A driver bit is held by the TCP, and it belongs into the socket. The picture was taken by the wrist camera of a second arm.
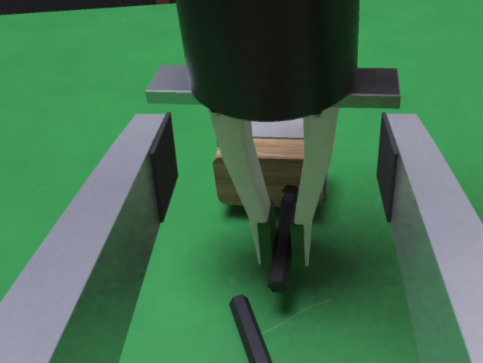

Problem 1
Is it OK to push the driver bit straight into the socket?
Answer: Yes. It's lined up and straight, so guide it straight in.
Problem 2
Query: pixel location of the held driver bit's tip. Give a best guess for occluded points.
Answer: [290, 198]
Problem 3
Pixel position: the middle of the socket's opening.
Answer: [291, 192]
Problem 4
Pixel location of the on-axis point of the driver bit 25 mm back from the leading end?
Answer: [285, 233]
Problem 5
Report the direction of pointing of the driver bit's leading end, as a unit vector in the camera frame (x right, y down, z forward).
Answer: [0.09, -0.58, 0.81]
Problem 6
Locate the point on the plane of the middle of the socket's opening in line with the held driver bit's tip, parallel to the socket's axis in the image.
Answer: [291, 192]
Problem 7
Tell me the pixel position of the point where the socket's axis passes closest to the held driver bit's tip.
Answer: [290, 198]
